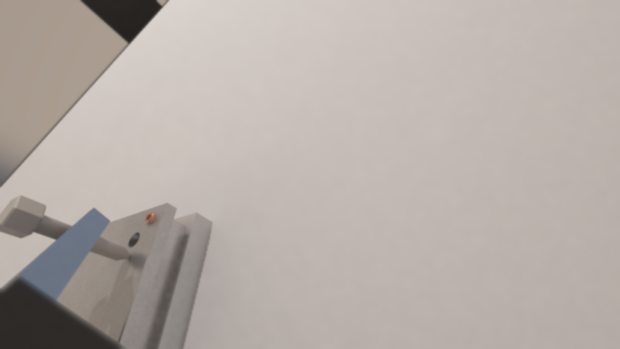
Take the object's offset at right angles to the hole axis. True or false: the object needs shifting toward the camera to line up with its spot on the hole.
False

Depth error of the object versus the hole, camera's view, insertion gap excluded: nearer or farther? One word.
nearer

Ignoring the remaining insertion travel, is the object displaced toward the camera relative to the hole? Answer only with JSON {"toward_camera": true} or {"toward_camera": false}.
{"toward_camera": true}

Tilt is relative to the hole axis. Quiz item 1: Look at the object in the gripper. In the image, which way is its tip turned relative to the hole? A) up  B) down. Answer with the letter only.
A

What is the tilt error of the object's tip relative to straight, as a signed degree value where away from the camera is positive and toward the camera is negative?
-2°

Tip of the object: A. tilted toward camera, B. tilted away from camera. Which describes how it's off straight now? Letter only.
A

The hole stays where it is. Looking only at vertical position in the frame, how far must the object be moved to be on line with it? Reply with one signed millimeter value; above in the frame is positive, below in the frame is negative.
+5.5 mm
